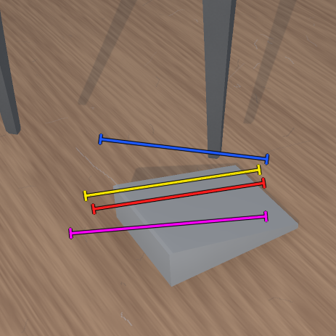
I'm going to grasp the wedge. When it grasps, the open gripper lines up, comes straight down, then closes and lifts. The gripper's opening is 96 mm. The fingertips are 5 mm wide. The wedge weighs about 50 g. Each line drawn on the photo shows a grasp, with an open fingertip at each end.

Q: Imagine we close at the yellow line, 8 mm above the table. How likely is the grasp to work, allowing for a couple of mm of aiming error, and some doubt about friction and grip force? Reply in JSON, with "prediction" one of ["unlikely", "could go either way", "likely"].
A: {"prediction": "unlikely"}
